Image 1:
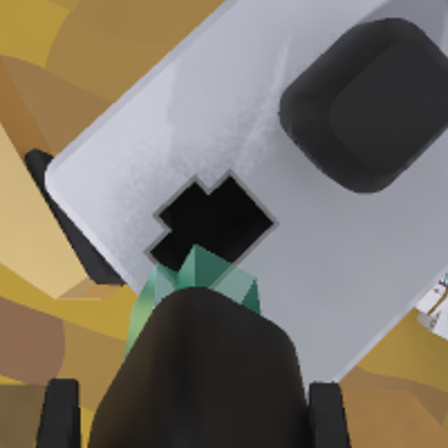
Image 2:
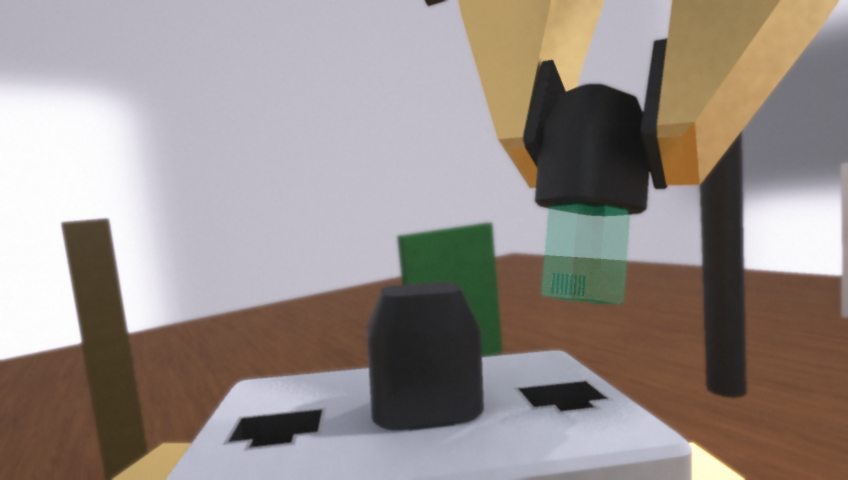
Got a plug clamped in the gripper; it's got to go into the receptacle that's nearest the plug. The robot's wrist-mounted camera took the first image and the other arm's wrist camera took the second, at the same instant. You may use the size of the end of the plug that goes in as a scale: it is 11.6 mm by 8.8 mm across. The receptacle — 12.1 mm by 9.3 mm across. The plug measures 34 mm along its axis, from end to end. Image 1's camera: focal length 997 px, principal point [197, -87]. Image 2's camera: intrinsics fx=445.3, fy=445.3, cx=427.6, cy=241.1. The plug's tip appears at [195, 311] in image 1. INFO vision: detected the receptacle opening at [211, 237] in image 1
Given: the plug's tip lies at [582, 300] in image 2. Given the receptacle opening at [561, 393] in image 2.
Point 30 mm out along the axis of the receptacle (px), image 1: [231, 301]
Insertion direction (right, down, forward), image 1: [-0.04, 0.15, 0.99]
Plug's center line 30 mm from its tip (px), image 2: [596, 120]
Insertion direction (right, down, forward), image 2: [0.05, 1.00, 0.08]
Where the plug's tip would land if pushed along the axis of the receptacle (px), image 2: [583, 386]
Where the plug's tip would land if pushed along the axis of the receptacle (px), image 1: [190, 279]
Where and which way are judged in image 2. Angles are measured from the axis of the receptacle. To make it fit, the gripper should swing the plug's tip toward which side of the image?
Right
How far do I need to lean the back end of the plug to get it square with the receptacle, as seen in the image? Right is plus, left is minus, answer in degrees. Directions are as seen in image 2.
-5°
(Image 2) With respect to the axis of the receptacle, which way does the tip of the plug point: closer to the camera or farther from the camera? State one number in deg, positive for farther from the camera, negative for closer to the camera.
-10
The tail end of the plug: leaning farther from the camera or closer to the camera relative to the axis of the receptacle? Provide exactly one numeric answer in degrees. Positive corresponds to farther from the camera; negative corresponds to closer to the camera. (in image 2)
10
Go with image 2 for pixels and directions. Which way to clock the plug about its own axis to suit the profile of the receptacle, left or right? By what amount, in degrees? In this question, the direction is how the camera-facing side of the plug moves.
Left, 18°
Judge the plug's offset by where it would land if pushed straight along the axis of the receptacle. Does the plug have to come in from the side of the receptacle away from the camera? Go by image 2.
Yes
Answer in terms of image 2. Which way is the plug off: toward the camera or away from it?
Away from the camera, 4 mm.
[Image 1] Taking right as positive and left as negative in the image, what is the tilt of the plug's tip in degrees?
2°
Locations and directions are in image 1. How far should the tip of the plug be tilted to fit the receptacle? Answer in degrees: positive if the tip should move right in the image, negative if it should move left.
-2°
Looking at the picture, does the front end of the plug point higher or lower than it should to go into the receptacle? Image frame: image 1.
higher
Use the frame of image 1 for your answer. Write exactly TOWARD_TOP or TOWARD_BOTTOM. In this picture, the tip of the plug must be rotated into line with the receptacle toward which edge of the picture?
TOWARD_BOTTOM
